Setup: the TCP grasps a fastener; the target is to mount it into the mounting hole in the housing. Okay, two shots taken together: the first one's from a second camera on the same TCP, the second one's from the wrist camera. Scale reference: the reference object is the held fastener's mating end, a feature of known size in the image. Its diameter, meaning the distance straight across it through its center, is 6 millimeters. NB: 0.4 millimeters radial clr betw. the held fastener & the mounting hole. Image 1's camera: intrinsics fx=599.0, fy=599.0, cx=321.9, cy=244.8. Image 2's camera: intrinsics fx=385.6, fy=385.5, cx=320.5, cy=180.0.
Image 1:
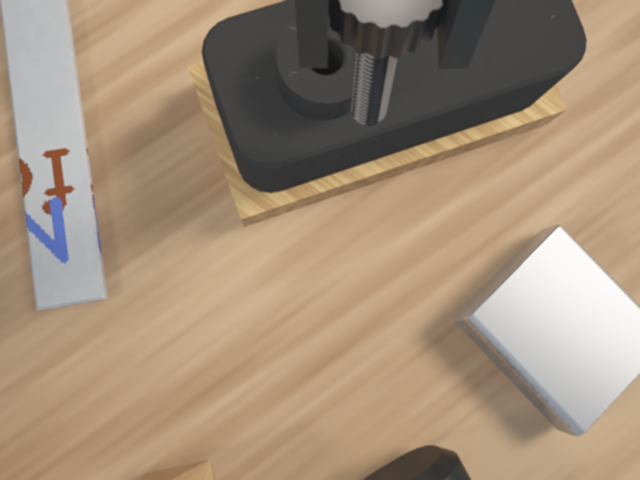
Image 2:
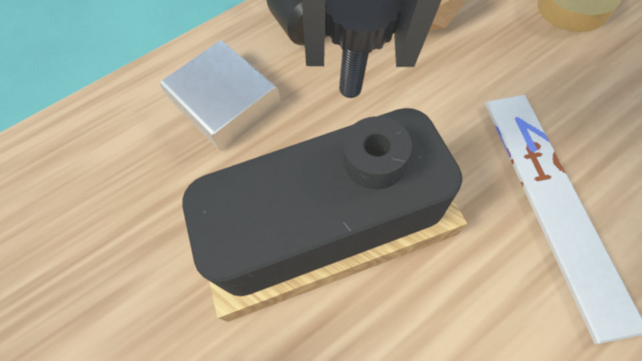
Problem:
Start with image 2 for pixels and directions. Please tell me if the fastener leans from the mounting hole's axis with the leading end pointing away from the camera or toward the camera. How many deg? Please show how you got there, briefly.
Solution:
Leading end at [350, 88]
20 mm back along its center line: [357, 38]
If it were straight, that would be at [350, 26]
The difference has a component of 10.8 px toward the camera
At about 3.51 px/mm, that's 10.8 / 3.51 = 3.1 mm
Its top leans asin(3.1 / 20) = 9° that way, so its leading end points away from the camera
=> 9° away
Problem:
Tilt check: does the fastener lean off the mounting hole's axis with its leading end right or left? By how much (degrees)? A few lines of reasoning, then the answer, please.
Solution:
Leading end at [350, 88]
20 mm back along its center line: [357, 38]
If it were straight, that would be at [350, 26]
The difference has a component of 7.9 px right
At about 4.8 px/mm, that's 7.9 / 4.8 = 1.6 mm
Its top leans asin(1.6 / 20) = 5° that way, so its leading end points left
=> 5° left
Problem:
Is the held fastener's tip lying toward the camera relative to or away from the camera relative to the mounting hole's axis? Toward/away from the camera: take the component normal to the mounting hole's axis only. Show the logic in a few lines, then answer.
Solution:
Image 2: leading end at [350, 88], mounting hole at [377, 144]
Image 1: leading end at [368, 110], mounting hole at [325, 56]
Let g be the gap along the axis, d the offset away from image 2's camera, and s the offset to the right in image 2
s ≈ -7.7 mm
In image 2 it looks 13.4 mm out along the axis: 0.52 g + 0.85 d + 0.06 s = 13.4
In image 1 it looks -7.2 mm out along the axis: 0.43 g - 0.9 d - 0.06 s = -7.2
Solving: g = 7.2 mm, d = 11.9 mm
=> away
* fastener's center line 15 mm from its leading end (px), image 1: [376, 57]
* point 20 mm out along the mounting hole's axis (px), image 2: [383, 94]
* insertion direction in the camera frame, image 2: [0.07, 0.44, 0.90]
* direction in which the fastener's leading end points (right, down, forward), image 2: [0.00, 0.29, 0.96]
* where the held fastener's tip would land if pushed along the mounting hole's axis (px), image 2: [350, 105]
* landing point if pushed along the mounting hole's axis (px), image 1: [362, 125]
